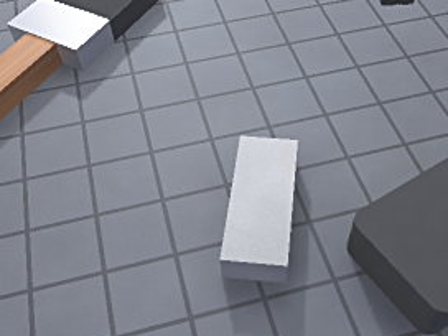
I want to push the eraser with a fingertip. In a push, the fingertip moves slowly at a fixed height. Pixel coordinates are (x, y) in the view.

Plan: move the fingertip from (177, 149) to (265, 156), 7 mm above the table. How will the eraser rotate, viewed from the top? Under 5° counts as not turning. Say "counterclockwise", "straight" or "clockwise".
clockwise

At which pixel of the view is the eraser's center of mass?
(261, 205)

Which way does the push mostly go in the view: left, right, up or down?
right
